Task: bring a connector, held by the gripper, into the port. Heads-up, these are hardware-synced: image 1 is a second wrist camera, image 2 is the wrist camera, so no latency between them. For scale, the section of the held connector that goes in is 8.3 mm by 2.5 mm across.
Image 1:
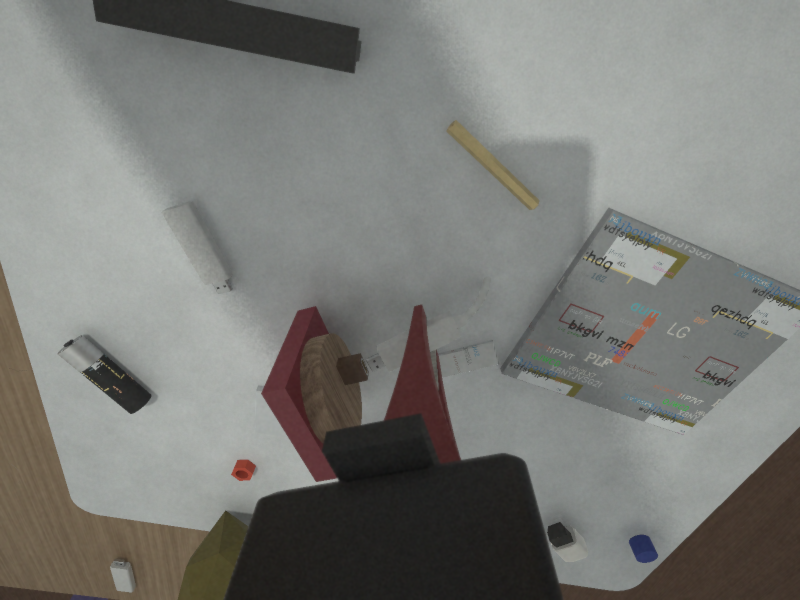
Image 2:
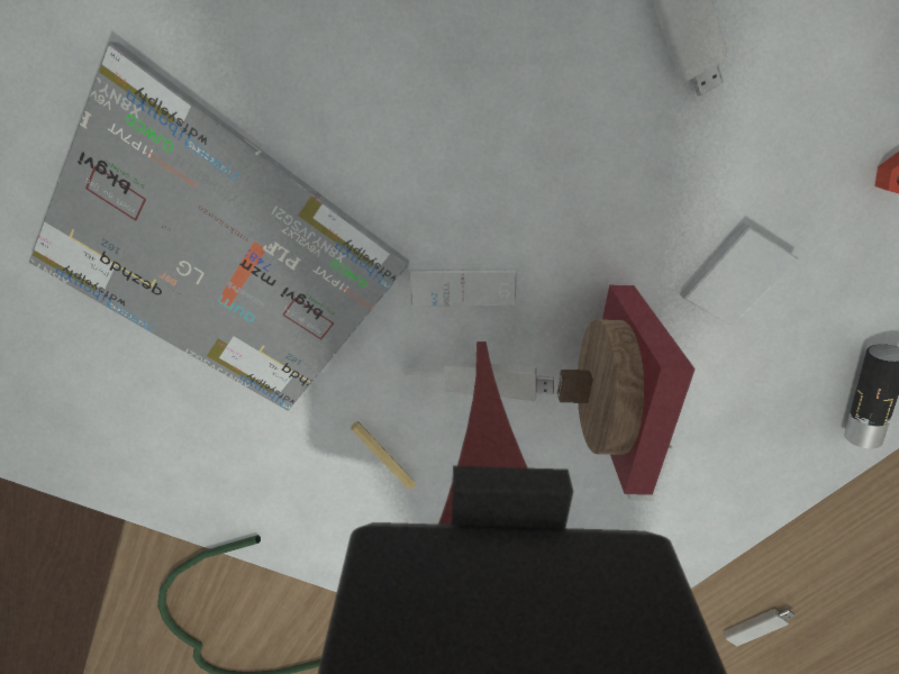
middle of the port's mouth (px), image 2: (559,386)
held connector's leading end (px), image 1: (369,365)
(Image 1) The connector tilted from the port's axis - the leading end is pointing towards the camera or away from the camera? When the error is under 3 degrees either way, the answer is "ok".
towards
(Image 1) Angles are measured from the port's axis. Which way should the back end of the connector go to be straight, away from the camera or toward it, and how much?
Toward the camera, 8 degrees.
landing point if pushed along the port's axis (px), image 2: (559,386)
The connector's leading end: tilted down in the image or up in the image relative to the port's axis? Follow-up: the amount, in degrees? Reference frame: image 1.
down, 13 degrees
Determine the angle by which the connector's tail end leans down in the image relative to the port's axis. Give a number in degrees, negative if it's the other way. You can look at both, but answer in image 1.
-13
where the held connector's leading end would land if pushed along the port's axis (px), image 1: (364,366)
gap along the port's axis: 2.4 mm
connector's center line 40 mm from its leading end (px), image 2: (458,377)
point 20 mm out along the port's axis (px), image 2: (510,384)
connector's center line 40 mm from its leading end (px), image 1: (444,328)
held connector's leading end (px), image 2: (553,385)
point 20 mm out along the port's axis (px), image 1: (404,357)
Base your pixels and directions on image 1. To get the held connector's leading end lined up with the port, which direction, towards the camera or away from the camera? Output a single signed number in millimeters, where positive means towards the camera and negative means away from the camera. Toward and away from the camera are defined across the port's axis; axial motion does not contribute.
-0.1
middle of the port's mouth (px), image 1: (364,366)
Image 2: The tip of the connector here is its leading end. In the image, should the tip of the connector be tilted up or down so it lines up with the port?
up
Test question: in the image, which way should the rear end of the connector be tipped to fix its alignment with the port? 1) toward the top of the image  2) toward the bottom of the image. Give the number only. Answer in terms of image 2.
2
